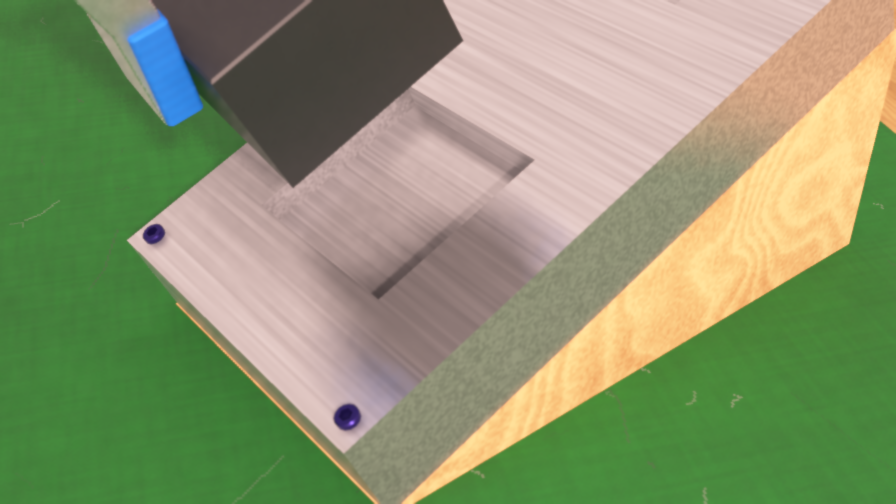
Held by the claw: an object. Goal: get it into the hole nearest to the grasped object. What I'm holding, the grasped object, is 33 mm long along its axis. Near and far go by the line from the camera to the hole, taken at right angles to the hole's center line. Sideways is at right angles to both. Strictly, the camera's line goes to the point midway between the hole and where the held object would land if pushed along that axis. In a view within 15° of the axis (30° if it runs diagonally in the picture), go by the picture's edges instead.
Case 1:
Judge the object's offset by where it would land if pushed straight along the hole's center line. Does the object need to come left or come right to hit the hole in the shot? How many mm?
Right, 2.4 mm
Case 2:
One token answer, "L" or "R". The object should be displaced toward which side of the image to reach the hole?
R
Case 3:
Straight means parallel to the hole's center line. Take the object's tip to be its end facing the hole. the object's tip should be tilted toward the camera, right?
yes
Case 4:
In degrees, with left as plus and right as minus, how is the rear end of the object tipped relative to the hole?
+5°
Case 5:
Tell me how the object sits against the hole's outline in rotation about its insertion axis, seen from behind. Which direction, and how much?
Clockwise, 5 degrees
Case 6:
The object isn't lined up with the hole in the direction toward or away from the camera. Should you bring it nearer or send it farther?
Nearer
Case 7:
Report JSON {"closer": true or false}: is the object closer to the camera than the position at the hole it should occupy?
{"closer": false}
